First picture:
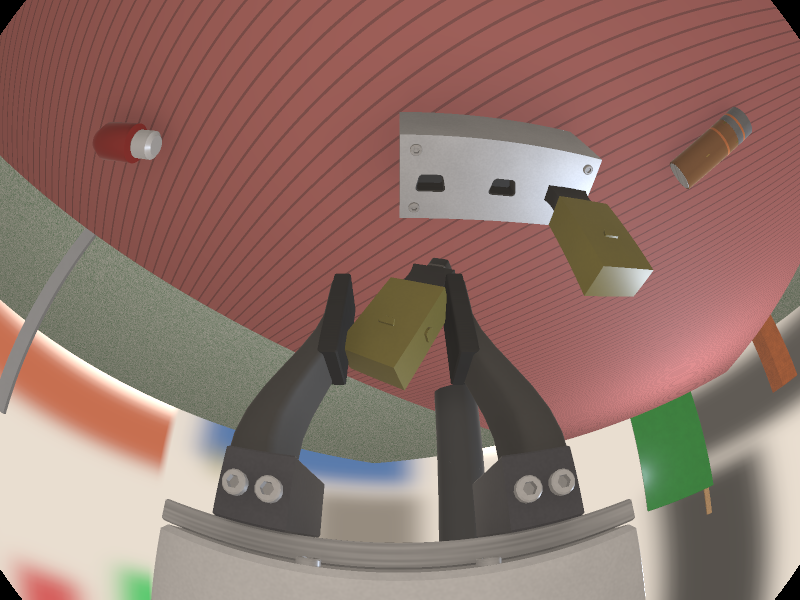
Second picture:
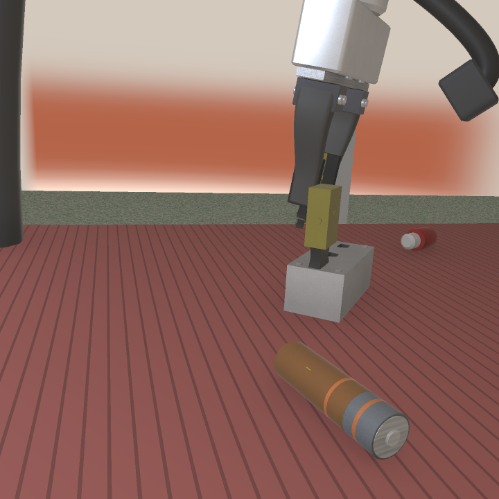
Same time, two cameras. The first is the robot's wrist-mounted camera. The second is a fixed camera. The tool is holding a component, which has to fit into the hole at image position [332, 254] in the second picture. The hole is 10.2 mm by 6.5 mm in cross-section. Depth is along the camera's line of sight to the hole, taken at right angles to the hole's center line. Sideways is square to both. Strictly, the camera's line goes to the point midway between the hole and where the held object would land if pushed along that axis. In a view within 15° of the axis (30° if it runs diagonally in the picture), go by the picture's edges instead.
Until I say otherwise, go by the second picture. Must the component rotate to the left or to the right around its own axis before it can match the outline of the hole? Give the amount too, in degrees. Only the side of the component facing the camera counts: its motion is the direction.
left, 17°

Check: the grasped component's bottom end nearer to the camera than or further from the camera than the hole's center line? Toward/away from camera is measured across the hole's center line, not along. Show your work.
The second picture: tip at (299, 226), hole at (332, 254)
The first picture: tip at (441, 263), hole at (503, 187)
Let g be the gap along the axis, d the offset away from the second picture's camera, and s the offset to the right in the second picture
s ≈ -23.9 mm
In the second picture it looks 17.6 mm out along the axis: 0.97 g + 0.26 d + 0.01 s = 17.6
In the first picture it looks -36.6 mm across the axis (right is positive): -0.95 d + 0.32 s = -36.6
Solving: g = 10.2 mm, d = 30.5 mm
Answer: further

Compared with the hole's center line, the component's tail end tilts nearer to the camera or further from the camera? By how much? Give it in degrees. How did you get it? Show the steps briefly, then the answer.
If it were straight, the component would be seen about 78° from end-on
It's seen about 106° from end-on
Its tail end leans 106 - 78 = 28° further from the camera, so its tip points nearer to the camera
Answer: further, 28°

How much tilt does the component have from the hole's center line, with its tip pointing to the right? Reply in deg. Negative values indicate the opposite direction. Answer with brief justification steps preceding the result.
Tip at (299, 226)
10 mm back along its center line: (302, 213)
If it were straight, that would be at (300, 212)
The difference has a component of 2.2 px to the right
At about 1.41 px/mm, that's 2.2 / 1.41 = 1.6 mm
Its tail end leans asin(1.6 / 10) = 9° that way, so its tip points to the left
Answer: -9

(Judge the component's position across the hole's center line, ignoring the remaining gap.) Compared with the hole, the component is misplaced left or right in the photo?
Left

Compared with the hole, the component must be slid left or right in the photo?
Right

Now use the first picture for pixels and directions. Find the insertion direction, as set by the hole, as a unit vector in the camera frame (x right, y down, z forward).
[0.00, -0.79, 0.61]

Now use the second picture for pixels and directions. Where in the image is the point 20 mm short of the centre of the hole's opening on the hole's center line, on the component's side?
(335, 224)

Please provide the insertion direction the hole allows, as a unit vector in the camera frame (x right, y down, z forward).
[-0.05, 0.96, 0.26]

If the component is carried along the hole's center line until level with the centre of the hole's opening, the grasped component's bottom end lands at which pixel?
(298, 240)

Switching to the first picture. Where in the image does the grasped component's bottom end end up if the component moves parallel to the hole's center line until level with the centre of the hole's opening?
(439, 247)
